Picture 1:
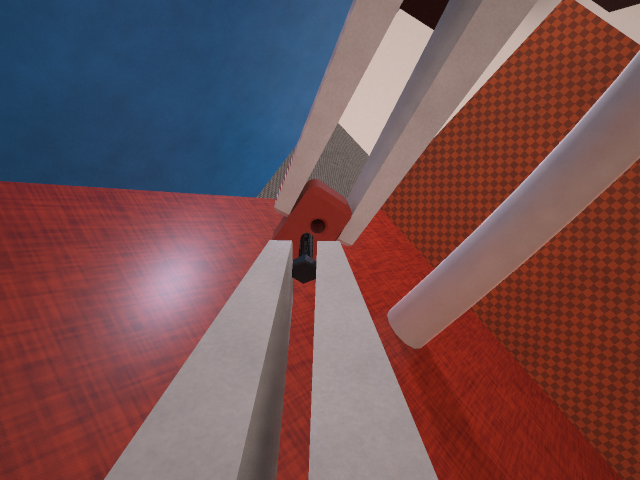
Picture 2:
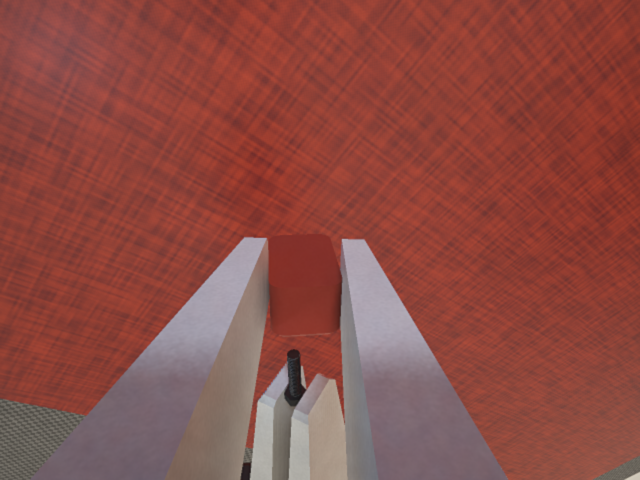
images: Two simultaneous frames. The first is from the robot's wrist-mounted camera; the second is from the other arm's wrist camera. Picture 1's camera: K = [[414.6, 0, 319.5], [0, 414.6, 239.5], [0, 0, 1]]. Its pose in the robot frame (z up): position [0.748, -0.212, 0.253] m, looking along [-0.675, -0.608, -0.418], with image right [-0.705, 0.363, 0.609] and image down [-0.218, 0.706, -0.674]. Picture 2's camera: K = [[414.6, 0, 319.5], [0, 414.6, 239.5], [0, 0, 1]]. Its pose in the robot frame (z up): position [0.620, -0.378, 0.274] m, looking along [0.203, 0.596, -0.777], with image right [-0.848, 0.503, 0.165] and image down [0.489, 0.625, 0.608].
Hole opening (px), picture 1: (318, 227)
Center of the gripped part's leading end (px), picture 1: (307, 238)
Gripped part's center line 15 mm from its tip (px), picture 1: (305, 262)
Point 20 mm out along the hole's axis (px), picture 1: (320, 247)
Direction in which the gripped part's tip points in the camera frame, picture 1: [0.01, -0.43, 0.90]
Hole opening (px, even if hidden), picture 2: (306, 314)
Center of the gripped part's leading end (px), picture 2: (293, 354)
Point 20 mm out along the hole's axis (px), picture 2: (306, 370)
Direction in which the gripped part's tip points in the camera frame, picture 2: [0.00, -0.84, -0.55]
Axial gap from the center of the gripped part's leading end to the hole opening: 14.8 mm
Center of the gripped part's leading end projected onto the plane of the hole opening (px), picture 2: (292, 312)
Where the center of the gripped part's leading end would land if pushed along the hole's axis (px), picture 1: (306, 224)
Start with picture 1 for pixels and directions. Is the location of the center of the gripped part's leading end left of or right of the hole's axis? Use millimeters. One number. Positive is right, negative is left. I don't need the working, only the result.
-3.7
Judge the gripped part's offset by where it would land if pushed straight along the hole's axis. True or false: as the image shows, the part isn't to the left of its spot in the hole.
False
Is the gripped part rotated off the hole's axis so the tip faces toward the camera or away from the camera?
Toward
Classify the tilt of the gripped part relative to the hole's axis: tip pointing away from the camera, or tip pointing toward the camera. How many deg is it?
Toward, 6.7 degrees
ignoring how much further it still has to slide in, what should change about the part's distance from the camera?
make it farther
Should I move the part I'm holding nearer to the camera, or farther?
I should move it farther.
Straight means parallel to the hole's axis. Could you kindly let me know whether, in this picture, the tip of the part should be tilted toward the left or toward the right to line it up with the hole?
The tip should be tilted toward the left.
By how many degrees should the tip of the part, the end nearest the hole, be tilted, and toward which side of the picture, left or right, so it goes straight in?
3.1° to the left
